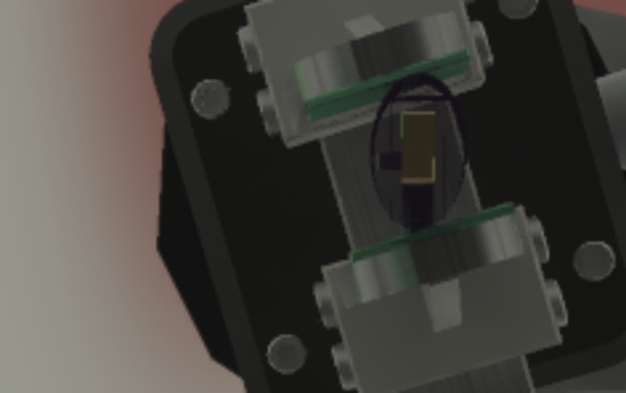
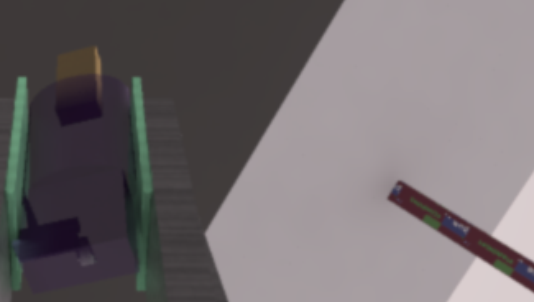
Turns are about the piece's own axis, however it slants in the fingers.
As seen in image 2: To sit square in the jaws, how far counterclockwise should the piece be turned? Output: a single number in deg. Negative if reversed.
-17
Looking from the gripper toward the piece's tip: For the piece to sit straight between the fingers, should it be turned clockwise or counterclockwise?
Clockwise
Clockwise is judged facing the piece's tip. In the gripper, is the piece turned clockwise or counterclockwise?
Clockwise
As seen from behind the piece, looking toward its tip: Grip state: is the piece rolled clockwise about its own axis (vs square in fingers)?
No
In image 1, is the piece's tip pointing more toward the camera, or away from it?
Toward
